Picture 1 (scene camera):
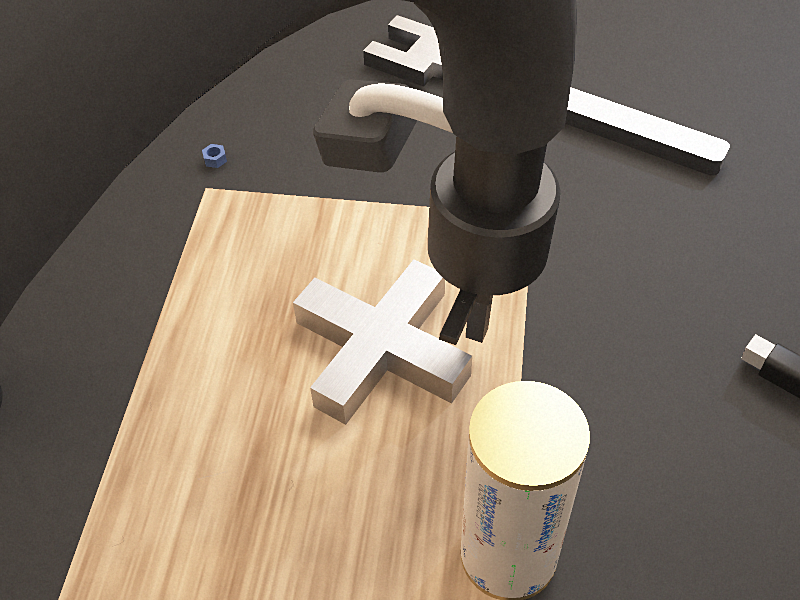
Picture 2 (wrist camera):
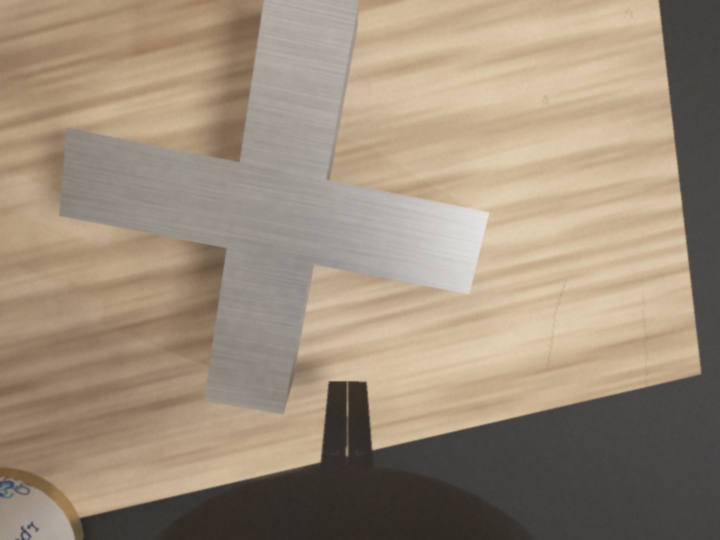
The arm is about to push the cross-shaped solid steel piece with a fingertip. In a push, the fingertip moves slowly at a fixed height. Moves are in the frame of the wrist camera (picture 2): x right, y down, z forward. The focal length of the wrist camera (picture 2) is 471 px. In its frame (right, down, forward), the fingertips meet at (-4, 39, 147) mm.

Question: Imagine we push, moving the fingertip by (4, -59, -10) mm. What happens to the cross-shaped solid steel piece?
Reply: It slides, and turns counterclockwise by about 20° (seen from above).

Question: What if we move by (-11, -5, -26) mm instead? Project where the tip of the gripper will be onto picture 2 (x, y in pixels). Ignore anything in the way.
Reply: (303, 402)

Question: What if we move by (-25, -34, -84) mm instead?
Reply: (146, 311)

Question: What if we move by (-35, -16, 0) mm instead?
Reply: (234, 346)
